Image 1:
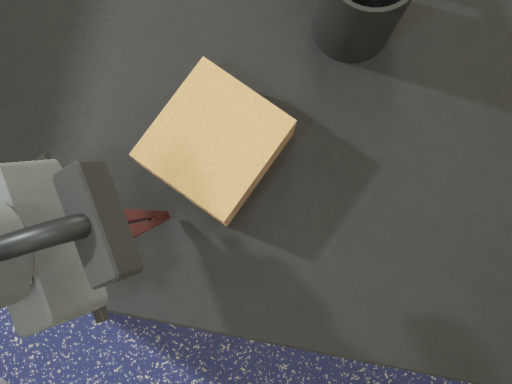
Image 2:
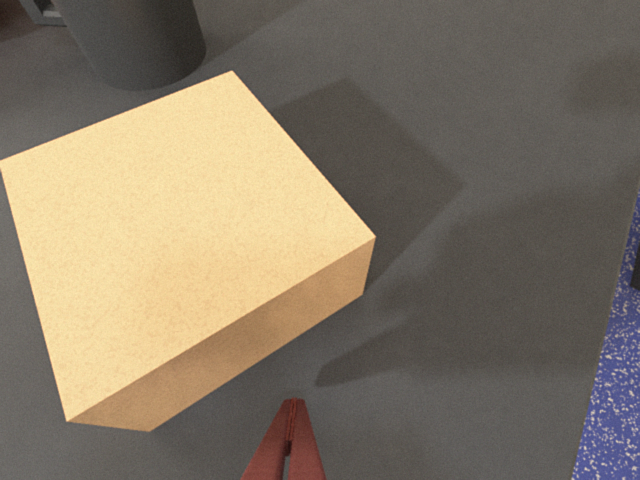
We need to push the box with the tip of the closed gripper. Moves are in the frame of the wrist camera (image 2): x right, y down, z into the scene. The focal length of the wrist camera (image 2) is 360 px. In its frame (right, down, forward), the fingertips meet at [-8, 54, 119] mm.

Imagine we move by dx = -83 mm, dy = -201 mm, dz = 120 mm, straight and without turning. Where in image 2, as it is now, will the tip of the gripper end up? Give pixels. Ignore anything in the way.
[183, 20]

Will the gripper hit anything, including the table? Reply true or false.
true

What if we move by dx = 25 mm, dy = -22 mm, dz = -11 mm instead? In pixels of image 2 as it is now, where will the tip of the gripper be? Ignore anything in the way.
[376, 349]

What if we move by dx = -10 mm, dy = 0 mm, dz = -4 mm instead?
[264, 409]
